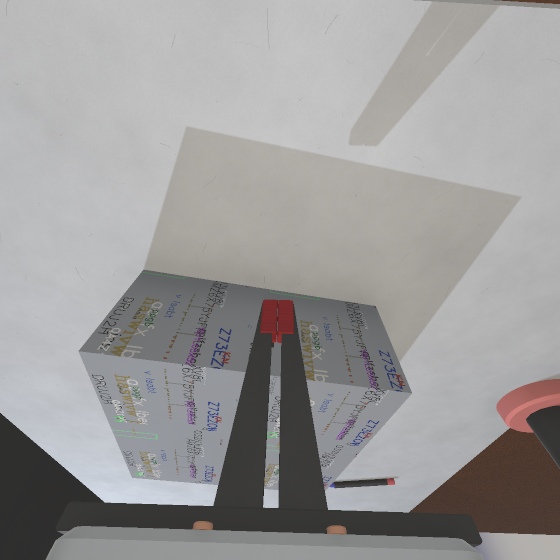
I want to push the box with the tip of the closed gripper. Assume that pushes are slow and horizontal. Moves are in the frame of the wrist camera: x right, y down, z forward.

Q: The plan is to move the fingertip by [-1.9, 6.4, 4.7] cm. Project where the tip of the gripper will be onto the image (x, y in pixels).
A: [253, 381]

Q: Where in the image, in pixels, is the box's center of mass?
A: [245, 397]

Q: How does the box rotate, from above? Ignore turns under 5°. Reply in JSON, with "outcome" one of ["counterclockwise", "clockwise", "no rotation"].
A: {"outcome": "no rotation"}

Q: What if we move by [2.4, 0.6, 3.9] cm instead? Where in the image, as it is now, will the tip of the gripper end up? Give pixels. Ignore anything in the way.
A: [310, 308]

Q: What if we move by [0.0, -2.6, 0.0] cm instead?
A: [278, 261]

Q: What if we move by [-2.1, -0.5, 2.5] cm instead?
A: [247, 293]
